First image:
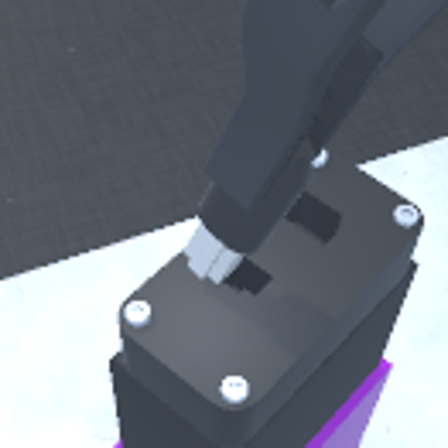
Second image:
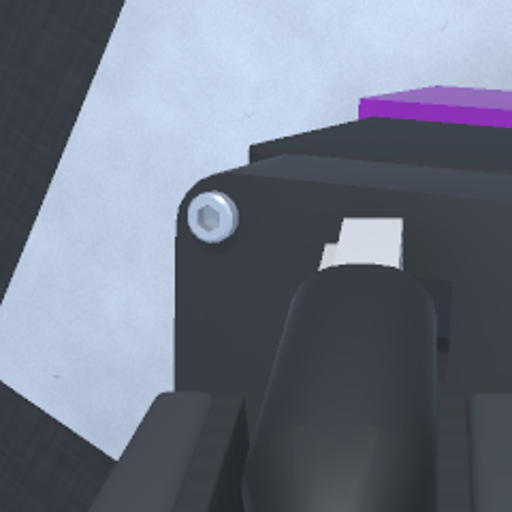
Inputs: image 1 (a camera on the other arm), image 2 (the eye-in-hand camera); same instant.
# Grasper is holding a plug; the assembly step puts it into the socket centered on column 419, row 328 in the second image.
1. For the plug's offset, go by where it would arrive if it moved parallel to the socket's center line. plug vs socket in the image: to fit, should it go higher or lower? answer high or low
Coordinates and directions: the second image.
low
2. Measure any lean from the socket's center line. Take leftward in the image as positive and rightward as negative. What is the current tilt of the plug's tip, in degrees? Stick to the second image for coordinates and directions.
14°
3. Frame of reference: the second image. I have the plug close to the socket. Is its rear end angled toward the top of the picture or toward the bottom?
Bottom
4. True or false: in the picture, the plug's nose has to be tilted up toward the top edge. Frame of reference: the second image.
False
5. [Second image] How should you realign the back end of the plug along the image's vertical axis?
Tilt it up
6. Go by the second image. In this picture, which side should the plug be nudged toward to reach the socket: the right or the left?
It should be nudged toward the right.
